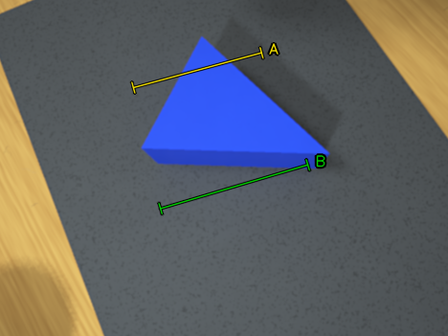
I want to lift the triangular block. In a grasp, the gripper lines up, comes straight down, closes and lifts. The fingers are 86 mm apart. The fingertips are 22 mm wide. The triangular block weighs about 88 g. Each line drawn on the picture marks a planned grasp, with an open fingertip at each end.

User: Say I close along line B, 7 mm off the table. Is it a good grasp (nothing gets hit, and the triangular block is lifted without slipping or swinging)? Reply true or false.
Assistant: false
